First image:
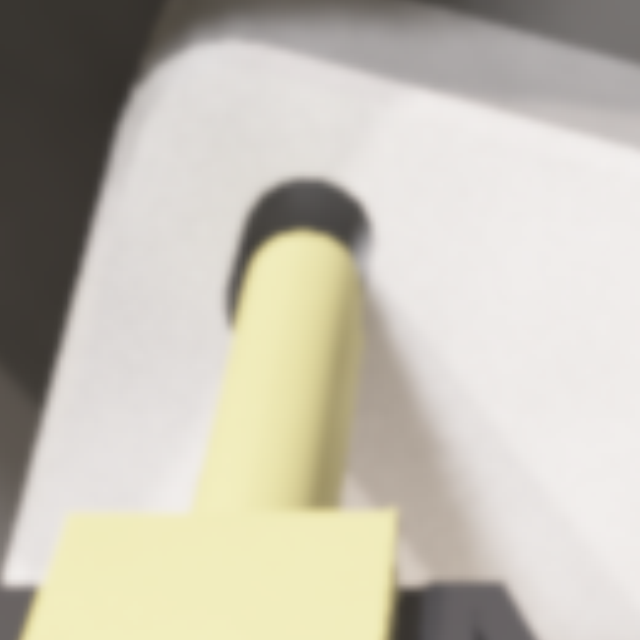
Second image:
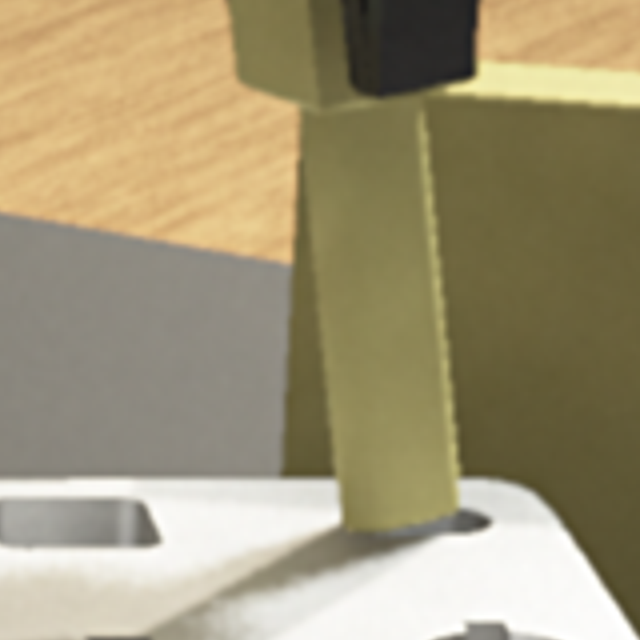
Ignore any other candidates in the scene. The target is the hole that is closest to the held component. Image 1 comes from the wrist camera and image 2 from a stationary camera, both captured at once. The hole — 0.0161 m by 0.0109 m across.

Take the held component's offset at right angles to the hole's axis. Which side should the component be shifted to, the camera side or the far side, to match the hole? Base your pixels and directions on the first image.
The camera side, 3.1 mm.

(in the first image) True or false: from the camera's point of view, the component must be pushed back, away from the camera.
False

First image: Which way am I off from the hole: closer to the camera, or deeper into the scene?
Deeper into the scene.

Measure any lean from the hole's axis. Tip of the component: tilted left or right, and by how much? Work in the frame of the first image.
Right by 4.0°

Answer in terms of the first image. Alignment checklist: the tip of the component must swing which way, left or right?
left

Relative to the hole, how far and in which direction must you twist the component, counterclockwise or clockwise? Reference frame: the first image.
Twist it 17.7° clockwise.

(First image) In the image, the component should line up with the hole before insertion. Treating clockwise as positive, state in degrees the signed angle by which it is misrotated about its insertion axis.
-17.7°

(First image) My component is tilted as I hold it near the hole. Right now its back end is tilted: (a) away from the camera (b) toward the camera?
a

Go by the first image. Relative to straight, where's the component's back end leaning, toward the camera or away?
It's leaning away from the camera.

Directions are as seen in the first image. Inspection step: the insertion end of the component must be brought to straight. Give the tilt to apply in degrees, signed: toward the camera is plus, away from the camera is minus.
-7.7°

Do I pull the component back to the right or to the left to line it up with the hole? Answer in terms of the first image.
left

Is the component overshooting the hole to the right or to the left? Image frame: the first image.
right
